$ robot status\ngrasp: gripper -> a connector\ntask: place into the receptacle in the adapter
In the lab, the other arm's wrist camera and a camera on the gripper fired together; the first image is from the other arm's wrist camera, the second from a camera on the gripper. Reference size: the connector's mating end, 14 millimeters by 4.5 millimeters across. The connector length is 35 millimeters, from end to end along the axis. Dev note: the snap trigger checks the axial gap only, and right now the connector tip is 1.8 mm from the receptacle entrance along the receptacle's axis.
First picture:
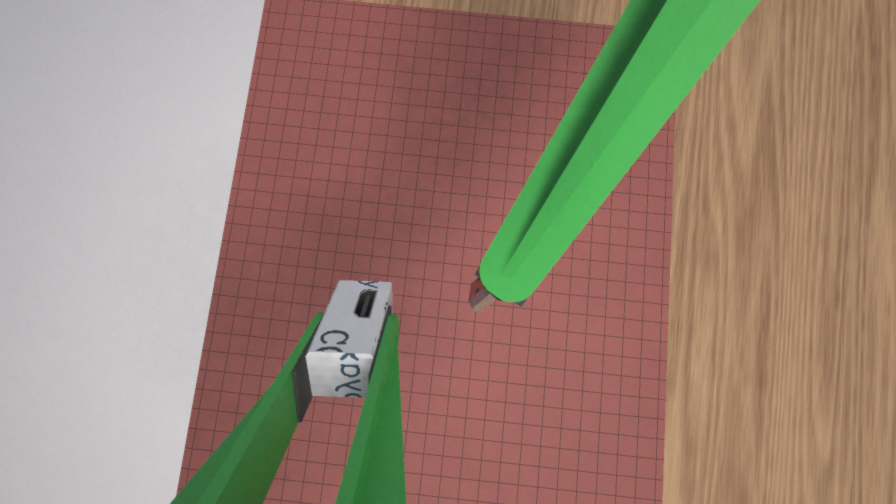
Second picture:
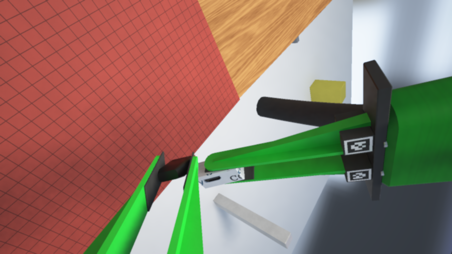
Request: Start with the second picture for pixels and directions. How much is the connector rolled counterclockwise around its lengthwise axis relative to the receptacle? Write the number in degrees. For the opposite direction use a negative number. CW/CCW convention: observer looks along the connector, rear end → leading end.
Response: -6
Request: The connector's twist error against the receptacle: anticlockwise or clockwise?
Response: The twist error is clockwise.
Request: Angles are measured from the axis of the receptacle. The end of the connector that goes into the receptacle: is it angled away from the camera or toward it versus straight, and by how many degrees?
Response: Away from the camera, 37°
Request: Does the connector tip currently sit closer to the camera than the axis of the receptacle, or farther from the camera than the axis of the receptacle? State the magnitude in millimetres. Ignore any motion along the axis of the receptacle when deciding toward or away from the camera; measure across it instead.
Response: Closer, 28 mm
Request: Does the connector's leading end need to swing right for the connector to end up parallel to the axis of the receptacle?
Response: No
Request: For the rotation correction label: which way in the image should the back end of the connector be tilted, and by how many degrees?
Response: Right, 13°
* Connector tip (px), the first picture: [474, 296]
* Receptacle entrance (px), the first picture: [365, 303]
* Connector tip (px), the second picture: [187, 159]
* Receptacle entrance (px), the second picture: [212, 179]
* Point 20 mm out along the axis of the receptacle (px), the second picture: [211, 202]
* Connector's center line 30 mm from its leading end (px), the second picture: [171, 173]
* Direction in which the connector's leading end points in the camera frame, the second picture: [0.15, -0.12, 0.98]
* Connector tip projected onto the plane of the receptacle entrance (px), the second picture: [187, 157]
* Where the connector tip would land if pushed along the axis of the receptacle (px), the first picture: [474, 300]
